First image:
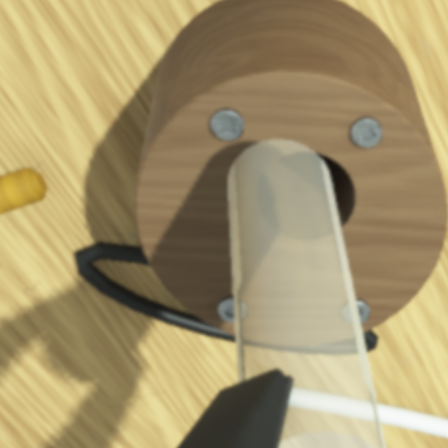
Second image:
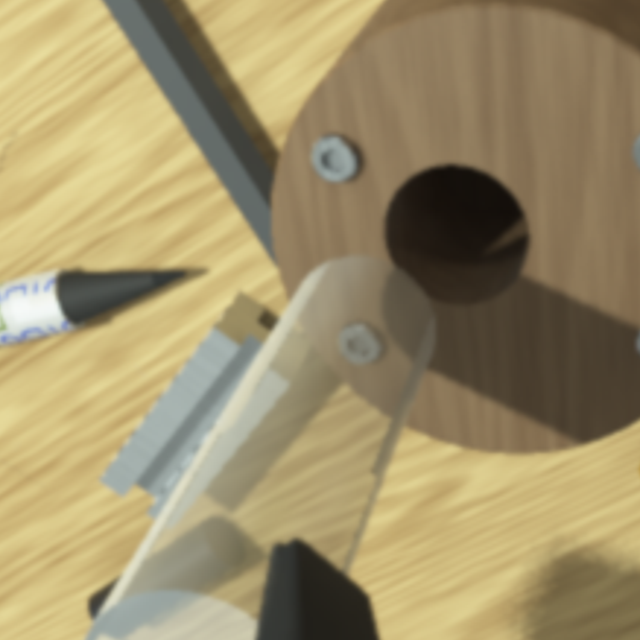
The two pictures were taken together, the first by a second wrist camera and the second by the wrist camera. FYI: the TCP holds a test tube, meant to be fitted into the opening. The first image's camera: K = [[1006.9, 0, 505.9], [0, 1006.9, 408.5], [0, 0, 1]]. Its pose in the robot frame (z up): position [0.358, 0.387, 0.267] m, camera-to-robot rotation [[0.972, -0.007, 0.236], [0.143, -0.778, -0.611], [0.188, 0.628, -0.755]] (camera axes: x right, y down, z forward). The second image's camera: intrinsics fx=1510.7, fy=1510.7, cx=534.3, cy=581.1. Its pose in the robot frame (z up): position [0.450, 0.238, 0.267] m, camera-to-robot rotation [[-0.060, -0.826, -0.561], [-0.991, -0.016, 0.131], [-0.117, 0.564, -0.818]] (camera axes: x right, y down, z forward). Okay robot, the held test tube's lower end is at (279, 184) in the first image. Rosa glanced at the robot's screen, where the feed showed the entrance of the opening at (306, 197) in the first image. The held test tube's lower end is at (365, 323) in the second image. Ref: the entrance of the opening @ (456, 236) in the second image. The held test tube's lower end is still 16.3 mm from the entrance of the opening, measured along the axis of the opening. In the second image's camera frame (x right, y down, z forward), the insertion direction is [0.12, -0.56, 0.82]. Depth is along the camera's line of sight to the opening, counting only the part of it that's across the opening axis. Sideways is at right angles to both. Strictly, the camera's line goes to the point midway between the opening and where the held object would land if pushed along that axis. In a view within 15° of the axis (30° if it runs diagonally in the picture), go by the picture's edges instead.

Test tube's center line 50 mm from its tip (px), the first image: (298, 328)
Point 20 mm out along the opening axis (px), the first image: (310, 241)
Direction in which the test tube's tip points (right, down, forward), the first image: [-0.23, -0.65, 0.73]
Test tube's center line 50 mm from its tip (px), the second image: (283, 490)
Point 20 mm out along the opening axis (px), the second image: (433, 291)
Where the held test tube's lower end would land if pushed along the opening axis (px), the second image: (387, 277)
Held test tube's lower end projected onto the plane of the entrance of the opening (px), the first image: (278, 149)
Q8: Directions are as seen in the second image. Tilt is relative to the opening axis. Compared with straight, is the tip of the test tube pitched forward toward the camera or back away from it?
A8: The tip is pitched back away from the camera.
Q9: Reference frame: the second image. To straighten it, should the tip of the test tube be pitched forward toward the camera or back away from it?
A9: The tip should be pitched forward toward the camera.
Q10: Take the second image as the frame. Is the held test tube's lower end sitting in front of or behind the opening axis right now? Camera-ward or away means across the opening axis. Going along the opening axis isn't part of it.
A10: Behind
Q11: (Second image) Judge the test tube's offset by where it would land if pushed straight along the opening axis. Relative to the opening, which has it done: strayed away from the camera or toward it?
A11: away
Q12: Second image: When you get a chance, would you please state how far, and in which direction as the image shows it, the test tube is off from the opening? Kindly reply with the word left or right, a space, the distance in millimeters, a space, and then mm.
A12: left 7 mm
